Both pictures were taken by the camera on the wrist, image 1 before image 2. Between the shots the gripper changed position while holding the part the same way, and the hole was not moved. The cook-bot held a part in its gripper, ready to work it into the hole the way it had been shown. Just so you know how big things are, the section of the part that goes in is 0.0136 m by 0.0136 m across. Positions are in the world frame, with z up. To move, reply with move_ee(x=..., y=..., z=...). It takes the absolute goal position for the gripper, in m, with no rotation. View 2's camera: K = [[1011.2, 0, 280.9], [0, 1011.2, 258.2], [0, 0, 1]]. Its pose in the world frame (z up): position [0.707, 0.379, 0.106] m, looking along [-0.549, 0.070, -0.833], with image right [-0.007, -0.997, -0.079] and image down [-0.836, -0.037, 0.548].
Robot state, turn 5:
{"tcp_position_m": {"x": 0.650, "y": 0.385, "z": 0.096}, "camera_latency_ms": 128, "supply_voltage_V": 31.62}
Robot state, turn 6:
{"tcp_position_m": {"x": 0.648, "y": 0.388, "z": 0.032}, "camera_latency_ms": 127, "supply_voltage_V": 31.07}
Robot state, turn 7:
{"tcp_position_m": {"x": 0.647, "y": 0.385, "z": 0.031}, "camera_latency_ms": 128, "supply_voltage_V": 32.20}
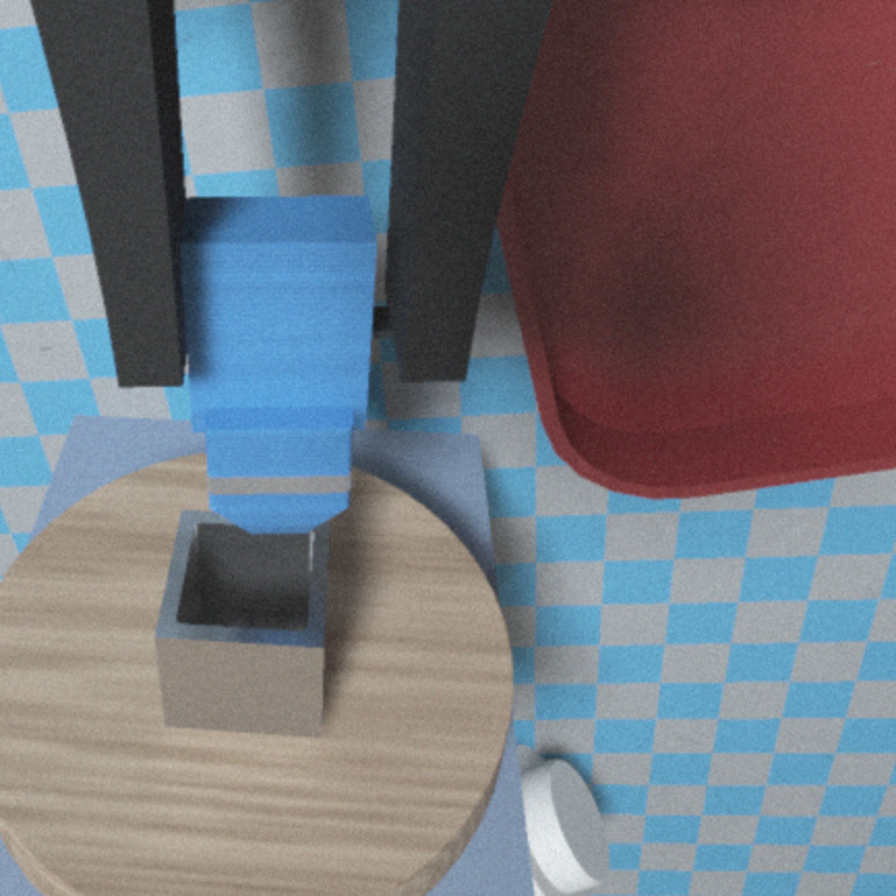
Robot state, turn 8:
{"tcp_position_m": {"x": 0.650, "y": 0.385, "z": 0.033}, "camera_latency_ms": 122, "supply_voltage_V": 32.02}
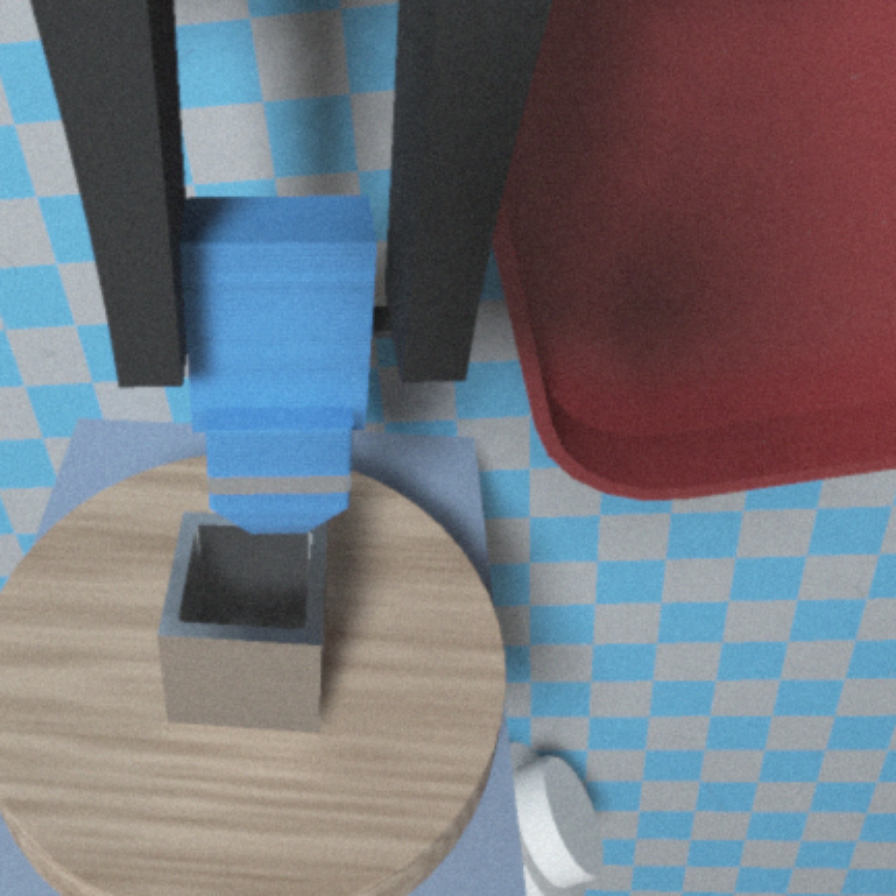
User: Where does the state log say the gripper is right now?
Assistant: {"x": 0.650, "y": 0.385, "z": 0.033}
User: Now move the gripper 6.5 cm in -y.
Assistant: move_ee(x=0.650, y=0.320, z=0.033)
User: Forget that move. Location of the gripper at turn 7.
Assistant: {"x": 0.647, "y": 0.385, "z": 0.031}
